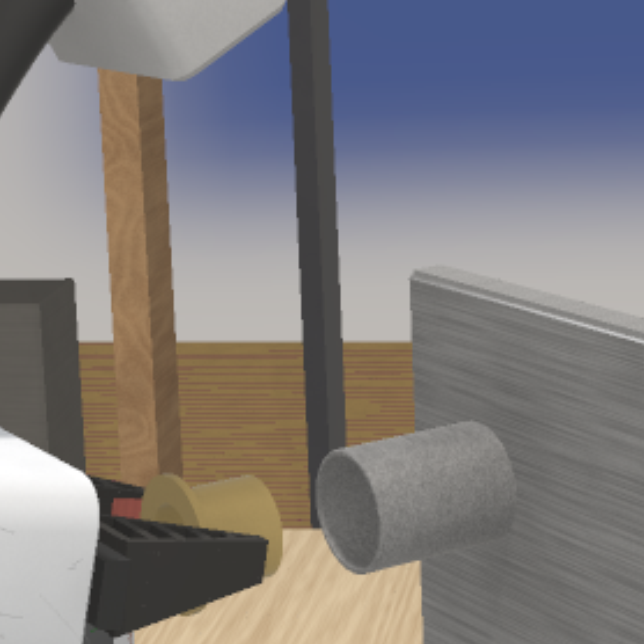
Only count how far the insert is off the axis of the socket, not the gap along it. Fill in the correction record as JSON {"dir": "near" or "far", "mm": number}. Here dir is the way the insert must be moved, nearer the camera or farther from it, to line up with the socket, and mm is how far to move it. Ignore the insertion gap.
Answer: {"dir": "far", "mm": 4.6}

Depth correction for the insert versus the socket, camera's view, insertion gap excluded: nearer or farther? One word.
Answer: farther

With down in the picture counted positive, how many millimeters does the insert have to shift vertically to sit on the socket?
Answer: 1.7 mm

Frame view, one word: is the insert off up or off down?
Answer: up

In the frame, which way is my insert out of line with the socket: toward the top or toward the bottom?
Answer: top
